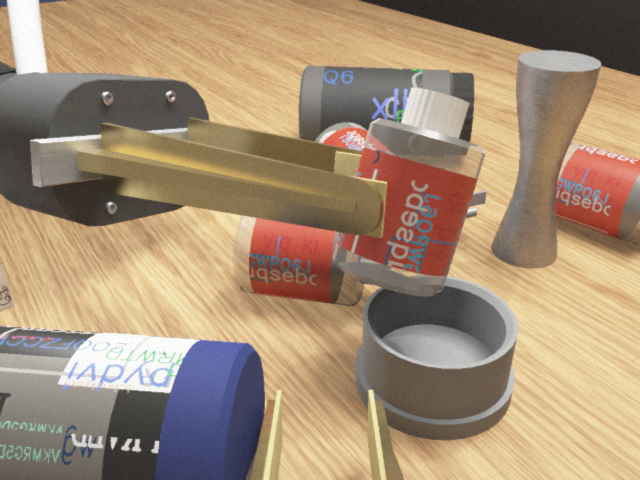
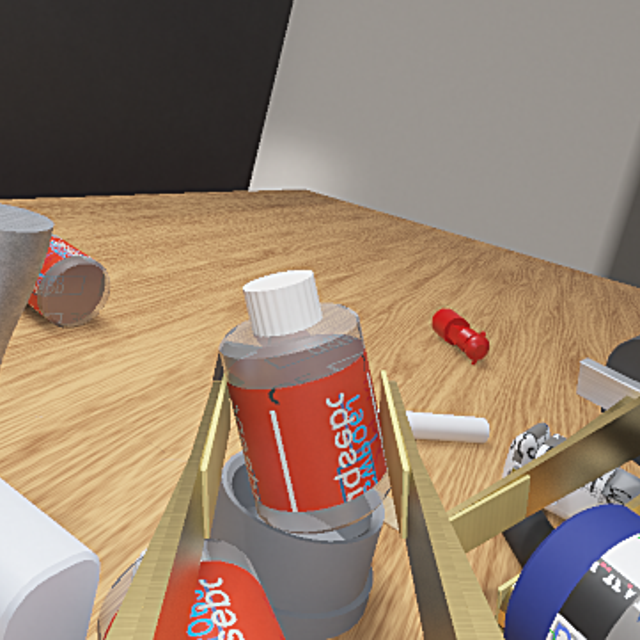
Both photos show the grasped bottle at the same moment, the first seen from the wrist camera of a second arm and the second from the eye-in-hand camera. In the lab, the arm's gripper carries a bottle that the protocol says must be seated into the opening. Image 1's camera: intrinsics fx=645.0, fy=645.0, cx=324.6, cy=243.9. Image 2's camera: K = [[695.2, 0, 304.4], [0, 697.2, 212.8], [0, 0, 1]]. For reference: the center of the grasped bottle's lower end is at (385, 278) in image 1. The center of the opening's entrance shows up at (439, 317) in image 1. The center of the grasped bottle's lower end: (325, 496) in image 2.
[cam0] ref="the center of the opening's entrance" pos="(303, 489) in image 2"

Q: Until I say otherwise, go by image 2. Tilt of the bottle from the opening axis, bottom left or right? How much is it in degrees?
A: Right, 26 degrees
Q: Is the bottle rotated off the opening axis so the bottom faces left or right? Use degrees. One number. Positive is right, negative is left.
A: 26
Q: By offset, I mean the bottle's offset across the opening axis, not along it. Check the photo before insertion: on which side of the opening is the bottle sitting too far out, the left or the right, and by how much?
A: The right, 6.5 mm
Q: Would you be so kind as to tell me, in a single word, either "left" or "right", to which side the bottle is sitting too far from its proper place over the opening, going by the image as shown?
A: right
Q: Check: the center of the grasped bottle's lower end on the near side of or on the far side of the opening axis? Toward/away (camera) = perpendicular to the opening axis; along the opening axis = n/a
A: Near side
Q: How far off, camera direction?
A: 18.3 mm too close to the camera.
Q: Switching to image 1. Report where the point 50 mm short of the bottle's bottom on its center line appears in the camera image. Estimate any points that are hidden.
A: (429, 131)
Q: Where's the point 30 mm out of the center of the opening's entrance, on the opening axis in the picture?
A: (448, 239)
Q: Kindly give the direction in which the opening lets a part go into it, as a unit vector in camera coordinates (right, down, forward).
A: [0.00, 0.86, 0.51]
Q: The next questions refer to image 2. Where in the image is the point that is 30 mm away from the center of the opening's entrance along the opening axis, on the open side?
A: (328, 398)
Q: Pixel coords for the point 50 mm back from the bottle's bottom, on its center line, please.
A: (287, 322)
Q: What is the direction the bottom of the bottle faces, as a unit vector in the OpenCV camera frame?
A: [0.21, 0.97, 0.12]
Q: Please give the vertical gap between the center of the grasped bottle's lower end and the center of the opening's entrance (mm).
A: 10.2 mm
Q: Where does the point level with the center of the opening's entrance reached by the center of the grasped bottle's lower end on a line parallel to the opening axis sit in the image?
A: (316, 529)
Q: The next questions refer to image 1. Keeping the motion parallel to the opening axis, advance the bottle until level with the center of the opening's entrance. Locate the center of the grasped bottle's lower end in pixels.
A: (384, 303)
